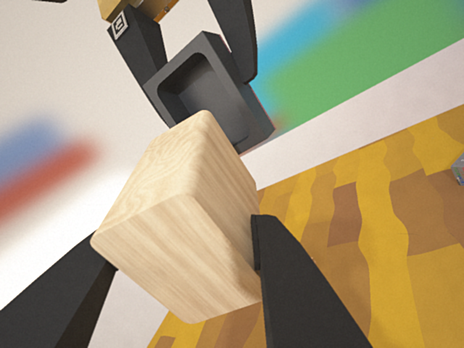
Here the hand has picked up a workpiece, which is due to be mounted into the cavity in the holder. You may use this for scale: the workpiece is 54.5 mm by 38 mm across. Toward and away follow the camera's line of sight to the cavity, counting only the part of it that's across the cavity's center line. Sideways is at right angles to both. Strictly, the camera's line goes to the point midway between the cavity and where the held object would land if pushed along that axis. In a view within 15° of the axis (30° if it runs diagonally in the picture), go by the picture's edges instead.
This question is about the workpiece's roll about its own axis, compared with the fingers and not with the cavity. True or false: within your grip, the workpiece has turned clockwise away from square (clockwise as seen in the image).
False

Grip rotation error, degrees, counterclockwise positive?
+30°

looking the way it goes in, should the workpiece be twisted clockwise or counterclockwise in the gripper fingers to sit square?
clockwise

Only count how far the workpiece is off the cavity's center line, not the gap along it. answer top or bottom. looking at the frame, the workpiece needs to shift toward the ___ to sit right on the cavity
top

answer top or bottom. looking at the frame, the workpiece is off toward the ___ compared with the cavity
bottom

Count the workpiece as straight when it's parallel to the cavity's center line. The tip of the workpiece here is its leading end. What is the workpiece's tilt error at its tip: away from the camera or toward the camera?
The tip is off by 12° away from the camera.

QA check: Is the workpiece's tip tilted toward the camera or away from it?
The tip is tilted 12° away from the camera.

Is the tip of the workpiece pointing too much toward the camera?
No

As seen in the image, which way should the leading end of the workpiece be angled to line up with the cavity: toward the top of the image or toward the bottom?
bottom

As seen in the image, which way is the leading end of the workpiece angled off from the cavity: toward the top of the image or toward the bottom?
top

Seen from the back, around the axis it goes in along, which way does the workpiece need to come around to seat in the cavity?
Counterclockwise

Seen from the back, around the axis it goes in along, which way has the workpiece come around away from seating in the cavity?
Clockwise
